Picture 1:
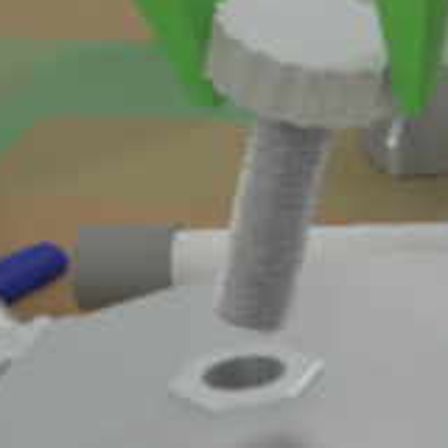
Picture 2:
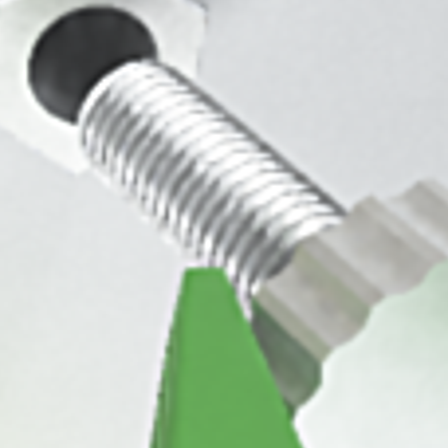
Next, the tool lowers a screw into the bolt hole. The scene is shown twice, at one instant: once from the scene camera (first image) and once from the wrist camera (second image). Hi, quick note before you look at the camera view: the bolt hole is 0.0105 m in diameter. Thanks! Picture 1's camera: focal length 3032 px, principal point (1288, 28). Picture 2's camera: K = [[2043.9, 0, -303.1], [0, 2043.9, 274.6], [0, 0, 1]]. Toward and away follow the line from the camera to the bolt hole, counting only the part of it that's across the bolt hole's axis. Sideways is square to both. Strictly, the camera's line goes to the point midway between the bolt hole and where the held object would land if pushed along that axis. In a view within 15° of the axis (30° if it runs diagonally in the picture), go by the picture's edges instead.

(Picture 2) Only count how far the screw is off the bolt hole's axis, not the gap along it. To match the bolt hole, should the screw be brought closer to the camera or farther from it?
Closer
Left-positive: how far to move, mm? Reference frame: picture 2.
1 mm
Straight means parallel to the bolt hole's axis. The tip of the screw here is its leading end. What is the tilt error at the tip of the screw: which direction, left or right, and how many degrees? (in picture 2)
Left, 15°
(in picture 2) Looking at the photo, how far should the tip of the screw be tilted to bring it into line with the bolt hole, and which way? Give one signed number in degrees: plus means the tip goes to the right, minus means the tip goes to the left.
15°
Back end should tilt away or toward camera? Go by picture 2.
toward
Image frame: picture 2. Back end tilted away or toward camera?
away
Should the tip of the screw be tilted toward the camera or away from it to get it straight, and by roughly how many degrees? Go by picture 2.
Away from the camera, 9°
